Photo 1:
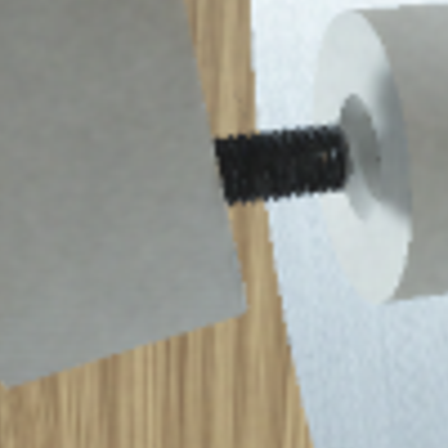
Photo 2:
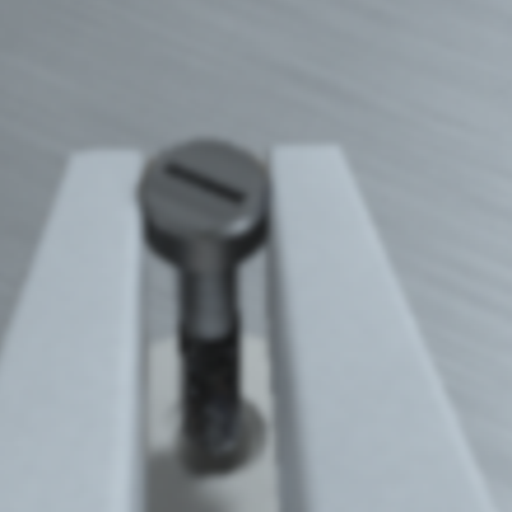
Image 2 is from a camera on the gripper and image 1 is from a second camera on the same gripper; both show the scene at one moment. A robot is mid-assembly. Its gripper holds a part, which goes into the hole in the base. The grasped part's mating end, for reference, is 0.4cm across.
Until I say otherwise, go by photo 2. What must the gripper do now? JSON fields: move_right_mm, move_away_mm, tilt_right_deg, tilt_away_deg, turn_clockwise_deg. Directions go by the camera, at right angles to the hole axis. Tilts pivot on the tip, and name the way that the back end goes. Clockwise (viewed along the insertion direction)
{"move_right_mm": 0.0, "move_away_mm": 0.4, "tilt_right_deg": 0, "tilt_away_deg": 0, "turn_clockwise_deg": 0}
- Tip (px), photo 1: (340, 156)
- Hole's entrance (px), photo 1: (358, 157)
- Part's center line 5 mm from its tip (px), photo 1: (252, 168)
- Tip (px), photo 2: (212, 428)
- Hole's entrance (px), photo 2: (212, 434)
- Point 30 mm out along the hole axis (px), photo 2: (205, 104)
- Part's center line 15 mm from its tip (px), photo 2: (207, 274)
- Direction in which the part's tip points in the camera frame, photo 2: [0.03, 0.73, 0.68]
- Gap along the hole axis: 1 mm
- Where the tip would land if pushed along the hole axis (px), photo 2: (212, 439)
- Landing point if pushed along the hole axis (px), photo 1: (360, 154)
